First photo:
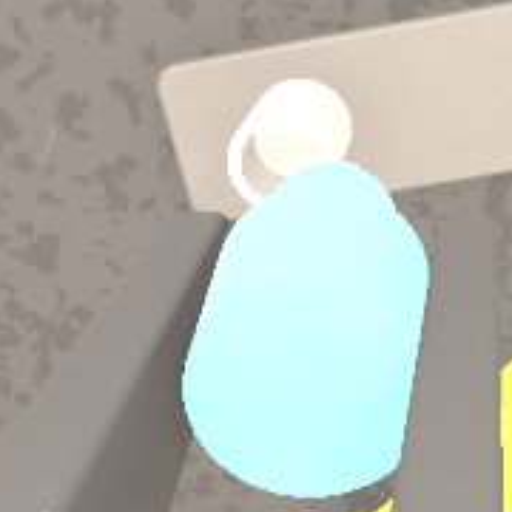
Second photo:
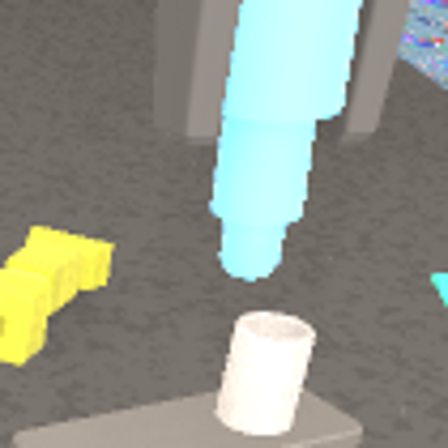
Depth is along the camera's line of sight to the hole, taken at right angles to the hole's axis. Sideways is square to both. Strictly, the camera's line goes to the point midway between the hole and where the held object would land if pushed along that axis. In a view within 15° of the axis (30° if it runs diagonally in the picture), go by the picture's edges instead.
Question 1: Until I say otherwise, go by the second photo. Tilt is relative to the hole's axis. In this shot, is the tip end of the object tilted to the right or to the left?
It's tilted to the right.
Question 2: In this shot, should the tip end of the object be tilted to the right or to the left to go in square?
It should be tilted to the left.
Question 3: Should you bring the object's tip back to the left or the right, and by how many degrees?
The left, 4.9°
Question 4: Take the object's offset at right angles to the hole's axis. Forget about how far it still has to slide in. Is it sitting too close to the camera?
Yes
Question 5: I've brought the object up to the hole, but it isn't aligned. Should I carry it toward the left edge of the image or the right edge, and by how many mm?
The right edge, 7.9 mm
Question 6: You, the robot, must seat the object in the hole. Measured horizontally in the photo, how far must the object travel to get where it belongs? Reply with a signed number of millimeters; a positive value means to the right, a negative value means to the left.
+7.9 mm
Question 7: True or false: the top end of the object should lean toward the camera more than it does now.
False
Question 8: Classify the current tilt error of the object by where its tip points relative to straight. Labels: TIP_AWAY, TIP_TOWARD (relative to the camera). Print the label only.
TIP_AWAY
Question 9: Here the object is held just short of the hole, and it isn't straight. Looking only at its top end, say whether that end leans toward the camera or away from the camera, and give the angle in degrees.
Toward the camera, 1.6°
